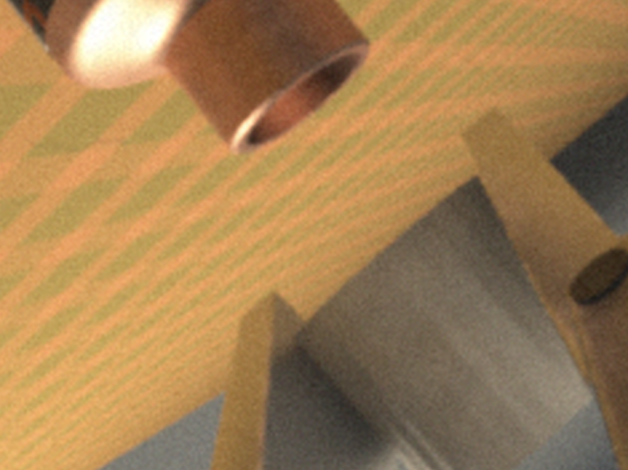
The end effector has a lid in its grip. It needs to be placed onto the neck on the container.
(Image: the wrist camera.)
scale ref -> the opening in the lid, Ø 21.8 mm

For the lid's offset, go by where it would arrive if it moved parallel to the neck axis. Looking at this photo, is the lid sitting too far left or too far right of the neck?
It's sitting too far left.
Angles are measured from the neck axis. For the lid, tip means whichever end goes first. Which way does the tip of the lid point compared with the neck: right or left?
Left
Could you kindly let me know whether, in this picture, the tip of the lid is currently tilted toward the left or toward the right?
The tip is tilted toward the left.
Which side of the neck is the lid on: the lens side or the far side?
the lens side
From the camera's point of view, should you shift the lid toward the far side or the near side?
The far side
